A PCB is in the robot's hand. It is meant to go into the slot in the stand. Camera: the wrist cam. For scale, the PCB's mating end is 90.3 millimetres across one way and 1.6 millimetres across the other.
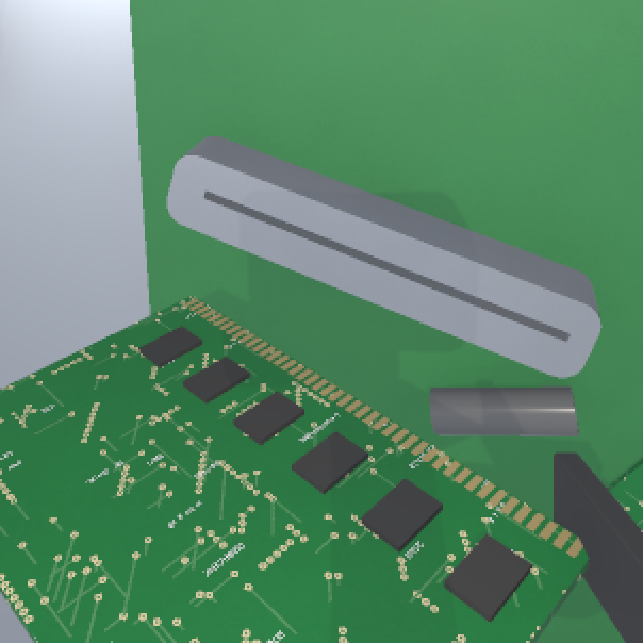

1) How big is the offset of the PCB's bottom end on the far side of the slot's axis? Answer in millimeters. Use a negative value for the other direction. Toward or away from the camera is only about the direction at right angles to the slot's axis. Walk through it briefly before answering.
Leading end at (347, 395), slot at (376, 262)
Gap along the axis ≈ 46.8 mm
Pushed straight in, it lands at (384, 272)
Its miss has a component of 7.1 px to the far side
Scale that way ≈ 3.72 px/mm
Offset = 7.1 / 3.72 = 1.9 mm
=> 1.9
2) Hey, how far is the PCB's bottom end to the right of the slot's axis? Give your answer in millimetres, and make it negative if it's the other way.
2.7
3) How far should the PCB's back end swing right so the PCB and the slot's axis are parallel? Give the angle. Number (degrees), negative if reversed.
28
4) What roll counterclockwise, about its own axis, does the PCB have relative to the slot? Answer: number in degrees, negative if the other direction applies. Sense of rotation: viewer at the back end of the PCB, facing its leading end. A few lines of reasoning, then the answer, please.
Across its leading end, its midline runs from (199, 302) to (580, 542)
Matched to the slot, that would run from (201, 259) to (563, 596)
So it's rolled about 15° counterclockwise
=> 15
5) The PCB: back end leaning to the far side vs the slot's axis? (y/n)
Yes
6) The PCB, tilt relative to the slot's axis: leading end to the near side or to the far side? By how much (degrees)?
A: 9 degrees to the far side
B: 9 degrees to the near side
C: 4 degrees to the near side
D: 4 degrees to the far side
B
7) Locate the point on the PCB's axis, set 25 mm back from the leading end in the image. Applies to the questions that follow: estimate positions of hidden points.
(247, 468)
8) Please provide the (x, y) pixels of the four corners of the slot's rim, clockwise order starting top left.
(211, 192), (563, 331), (559, 339), (209, 200)
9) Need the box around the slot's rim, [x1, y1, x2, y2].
[209, 192, 563, 339]
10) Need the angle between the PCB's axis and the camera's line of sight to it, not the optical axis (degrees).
52 degrees
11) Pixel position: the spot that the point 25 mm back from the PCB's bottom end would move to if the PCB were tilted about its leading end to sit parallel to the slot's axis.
(316, 499)
